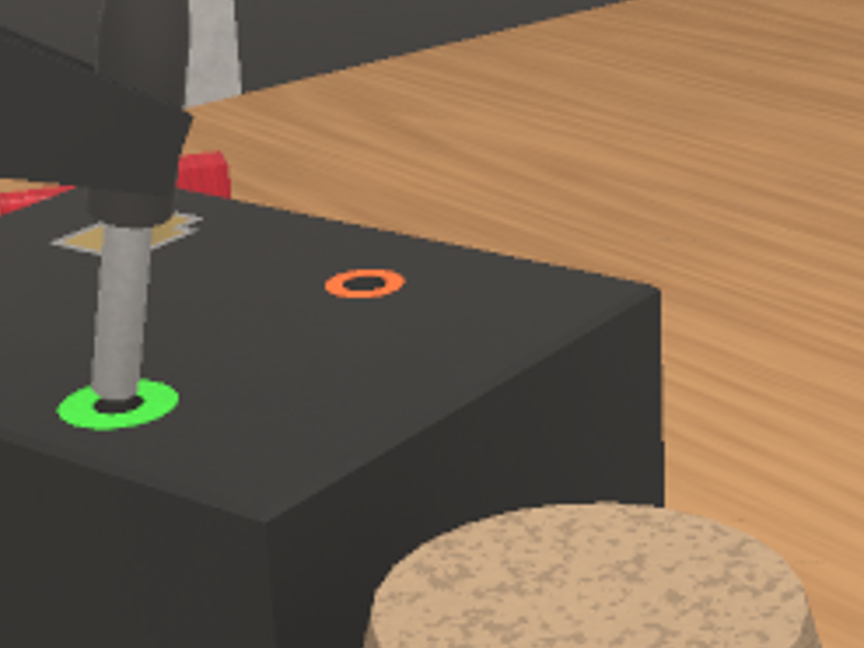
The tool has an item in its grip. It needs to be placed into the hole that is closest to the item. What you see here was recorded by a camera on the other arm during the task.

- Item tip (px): (114, 393)
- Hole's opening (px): (118, 404)
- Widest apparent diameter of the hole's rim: 53 px
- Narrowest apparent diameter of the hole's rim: 20 px
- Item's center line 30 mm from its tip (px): (140, 75)
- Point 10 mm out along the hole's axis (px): (106, 295)
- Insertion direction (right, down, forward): [0.04, 0.95, 0.31]
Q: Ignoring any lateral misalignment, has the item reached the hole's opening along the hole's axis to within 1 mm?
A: Yes
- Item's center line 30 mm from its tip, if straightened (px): (77, 55)
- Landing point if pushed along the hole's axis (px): (115, 398)
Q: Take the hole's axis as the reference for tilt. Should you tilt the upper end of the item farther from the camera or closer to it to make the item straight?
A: farther
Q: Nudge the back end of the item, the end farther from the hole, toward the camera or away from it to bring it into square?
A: Away from it
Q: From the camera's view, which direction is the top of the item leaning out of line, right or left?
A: Right
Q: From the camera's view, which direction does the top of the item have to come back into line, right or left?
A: Left
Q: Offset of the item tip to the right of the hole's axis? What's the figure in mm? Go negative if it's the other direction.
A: 0
